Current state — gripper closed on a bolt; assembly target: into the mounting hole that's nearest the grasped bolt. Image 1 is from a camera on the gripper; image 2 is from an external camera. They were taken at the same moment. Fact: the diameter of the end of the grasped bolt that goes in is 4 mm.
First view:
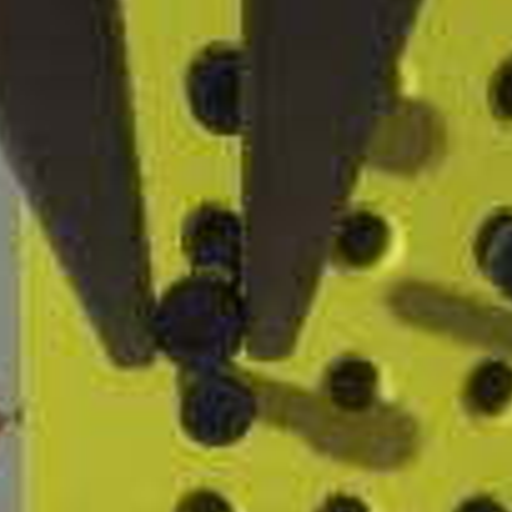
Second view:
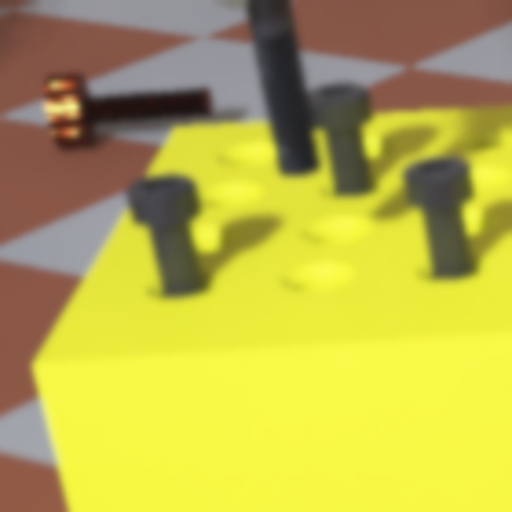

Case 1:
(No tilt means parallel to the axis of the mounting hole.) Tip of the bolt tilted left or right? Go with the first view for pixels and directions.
Right
